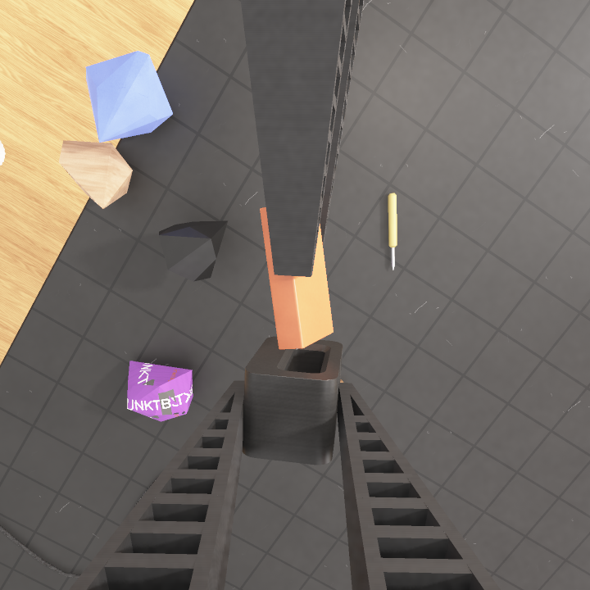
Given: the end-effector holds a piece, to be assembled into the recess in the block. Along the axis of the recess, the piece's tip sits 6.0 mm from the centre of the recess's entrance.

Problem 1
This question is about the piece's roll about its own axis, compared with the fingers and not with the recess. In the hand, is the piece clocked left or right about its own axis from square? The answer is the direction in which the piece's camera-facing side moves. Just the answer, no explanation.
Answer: left
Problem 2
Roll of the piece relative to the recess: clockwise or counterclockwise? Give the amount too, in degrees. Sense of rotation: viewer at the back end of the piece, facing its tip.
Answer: 18° clockwise
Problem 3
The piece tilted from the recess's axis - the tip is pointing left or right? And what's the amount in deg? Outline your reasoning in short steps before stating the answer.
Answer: Tip at [307, 340]
20 mm back along its center line: [300, 282]
If it were straight, that would be at [311, 282]
The difference has a component of 11.1 px left
At about 2.98 px/mm, that's 11.1 / 2.98 = 3.7 mm
Its back end leans asin(3.7 / 20) = 11° that way, so its tip points right
Answer: 11° right
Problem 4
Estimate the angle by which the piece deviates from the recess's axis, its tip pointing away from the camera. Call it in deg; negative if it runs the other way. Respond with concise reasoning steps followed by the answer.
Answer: If it were straight, the piece would be seen about 75° from end-on
It's seen about 80° from end-on
Its back end leans 80 - 75 = 5° away from the camera, so its tip points toward the camera
Answer: -5
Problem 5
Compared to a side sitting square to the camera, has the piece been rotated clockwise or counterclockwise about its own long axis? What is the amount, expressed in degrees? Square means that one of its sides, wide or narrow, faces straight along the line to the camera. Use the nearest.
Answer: 26° clockwise
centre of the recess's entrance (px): [305, 356]
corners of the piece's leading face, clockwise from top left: [277, 349], [311, 333], [334, 332], [303, 348]
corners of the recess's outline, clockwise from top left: [294, 343], [326, 346], [319, 371], [282, 368]
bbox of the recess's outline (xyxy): [282, 343, 326, 371]
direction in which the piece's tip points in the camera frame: [0.13, 0.99, 0.10]
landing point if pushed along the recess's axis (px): [306, 357]
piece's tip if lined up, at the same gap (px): [306, 339]
